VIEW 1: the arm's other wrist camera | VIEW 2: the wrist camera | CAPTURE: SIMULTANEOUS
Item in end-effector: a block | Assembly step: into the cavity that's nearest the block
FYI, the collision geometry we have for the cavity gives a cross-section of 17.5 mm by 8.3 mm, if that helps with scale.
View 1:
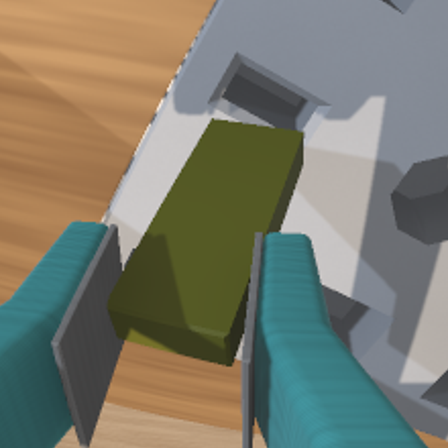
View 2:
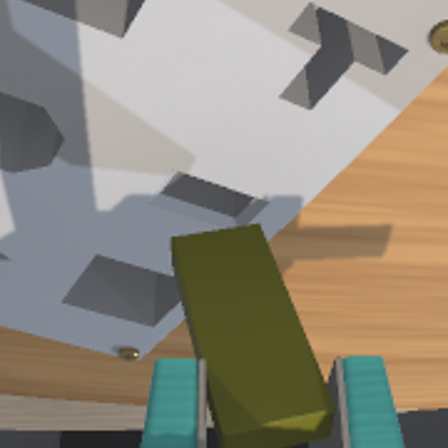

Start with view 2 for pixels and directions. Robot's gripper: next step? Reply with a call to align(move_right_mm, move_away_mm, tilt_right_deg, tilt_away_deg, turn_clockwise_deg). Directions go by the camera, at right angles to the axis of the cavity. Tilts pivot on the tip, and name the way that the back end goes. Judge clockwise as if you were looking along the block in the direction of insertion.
align(-1.5, 2.9, -12, 15, 28)
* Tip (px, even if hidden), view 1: (258, 140)
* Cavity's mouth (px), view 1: (269, 104)
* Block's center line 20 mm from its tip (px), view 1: (223, 215)
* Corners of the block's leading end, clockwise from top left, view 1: (215, 119), (301, 132), (301, 161), (217, 148)
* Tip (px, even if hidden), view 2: (215, 243)
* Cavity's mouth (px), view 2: (207, 202)
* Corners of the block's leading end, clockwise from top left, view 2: (172, 237), (256, 223), (255, 250), (174, 263)
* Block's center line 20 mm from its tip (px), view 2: (240, 320)
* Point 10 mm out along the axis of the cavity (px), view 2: (207, 244)
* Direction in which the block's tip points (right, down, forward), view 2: [-0.21, -0.55, 0.81]
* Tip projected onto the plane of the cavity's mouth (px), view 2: (215, 194)
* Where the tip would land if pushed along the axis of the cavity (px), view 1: (261, 118)
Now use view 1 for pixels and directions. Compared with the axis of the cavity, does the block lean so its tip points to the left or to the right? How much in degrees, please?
11 degrees right
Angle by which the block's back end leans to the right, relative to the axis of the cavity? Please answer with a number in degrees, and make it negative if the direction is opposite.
-11
